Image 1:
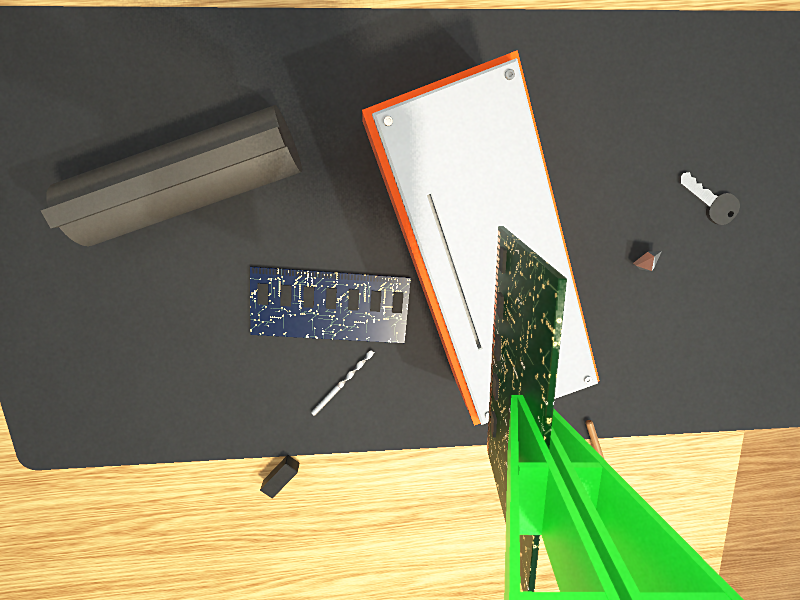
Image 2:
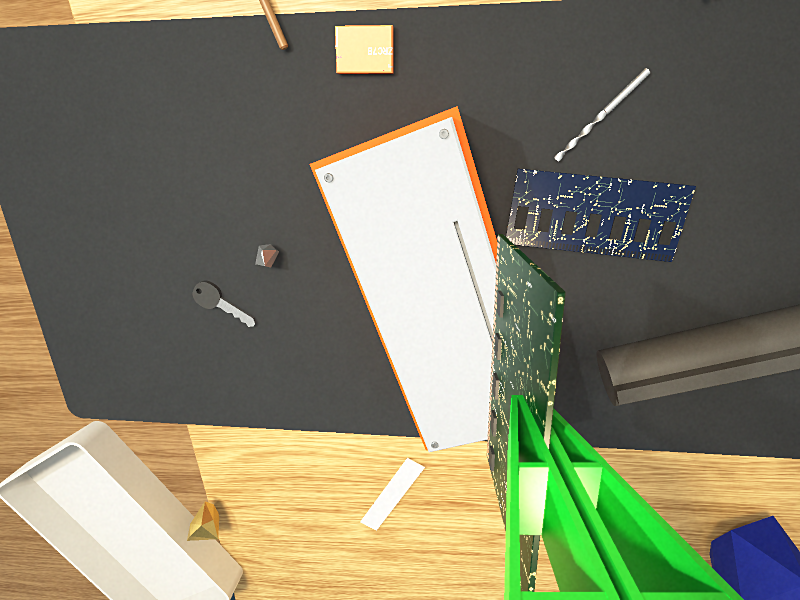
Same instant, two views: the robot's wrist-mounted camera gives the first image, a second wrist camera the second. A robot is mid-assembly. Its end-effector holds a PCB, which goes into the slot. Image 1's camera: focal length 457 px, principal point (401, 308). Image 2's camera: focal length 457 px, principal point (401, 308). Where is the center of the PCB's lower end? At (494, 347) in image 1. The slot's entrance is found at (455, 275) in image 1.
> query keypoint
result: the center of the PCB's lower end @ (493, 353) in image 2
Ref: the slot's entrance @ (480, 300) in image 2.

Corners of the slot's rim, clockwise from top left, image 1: (427, 198), (431, 196), (480, 345), (477, 346)
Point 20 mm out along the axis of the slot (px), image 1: (464, 285)
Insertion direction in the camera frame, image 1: [-0.07, -0.29, 0.95]
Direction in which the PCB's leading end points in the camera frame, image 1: [0.02, -0.33, 0.94]
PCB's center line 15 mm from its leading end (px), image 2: (502, 374)
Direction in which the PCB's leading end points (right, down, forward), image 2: [0.02, -0.33, 0.94]
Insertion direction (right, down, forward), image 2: [0.11, -0.36, 0.92]
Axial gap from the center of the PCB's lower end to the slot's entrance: 75 mm
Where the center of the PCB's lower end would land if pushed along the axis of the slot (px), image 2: (482, 285)
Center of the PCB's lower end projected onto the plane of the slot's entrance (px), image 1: (454, 291)
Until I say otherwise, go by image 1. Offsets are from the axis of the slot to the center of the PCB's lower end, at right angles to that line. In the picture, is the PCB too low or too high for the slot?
It's too low in the picture.
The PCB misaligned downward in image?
Yes
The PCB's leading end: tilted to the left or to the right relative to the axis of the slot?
Right
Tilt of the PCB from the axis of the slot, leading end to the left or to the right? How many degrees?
5° right
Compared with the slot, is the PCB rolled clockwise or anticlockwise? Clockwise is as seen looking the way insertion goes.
Clockwise
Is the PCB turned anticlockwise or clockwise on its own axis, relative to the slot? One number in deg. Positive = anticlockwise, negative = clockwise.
-19
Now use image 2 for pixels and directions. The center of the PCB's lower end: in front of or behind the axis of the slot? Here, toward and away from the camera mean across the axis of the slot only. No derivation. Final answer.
In front
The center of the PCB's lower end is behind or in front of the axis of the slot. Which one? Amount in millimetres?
8 mm in front
